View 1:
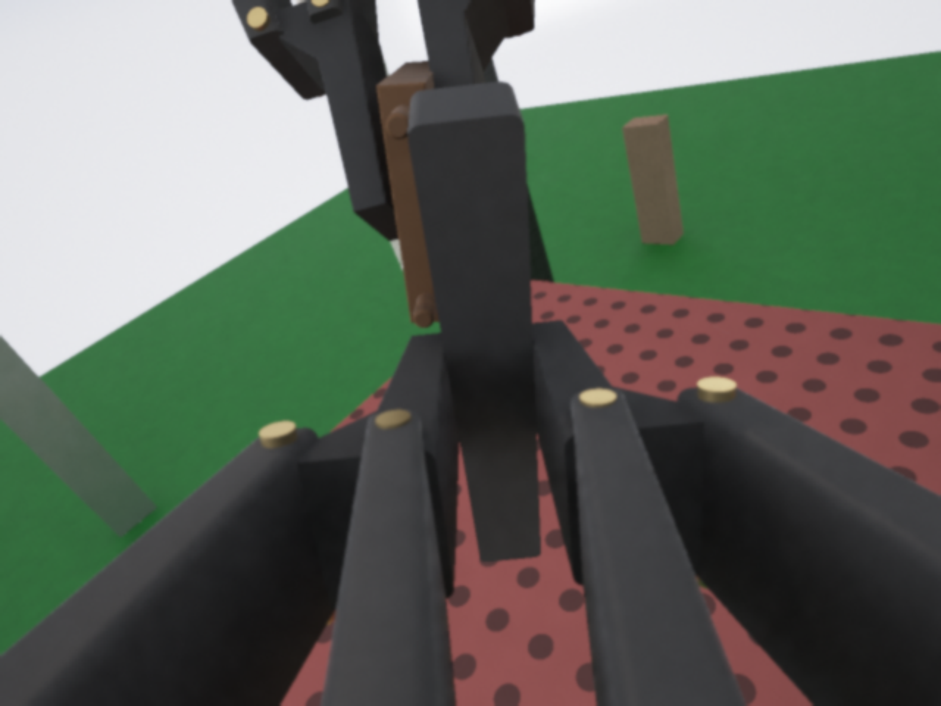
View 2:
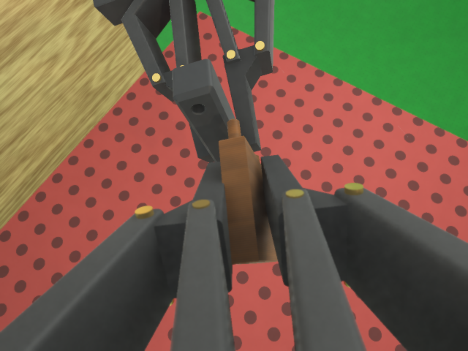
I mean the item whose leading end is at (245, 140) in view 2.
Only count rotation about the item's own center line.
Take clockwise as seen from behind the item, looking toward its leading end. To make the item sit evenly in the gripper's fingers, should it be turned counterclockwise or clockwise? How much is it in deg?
11° clockwise
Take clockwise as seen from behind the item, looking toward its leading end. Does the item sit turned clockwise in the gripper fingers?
no
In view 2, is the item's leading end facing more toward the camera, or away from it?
away
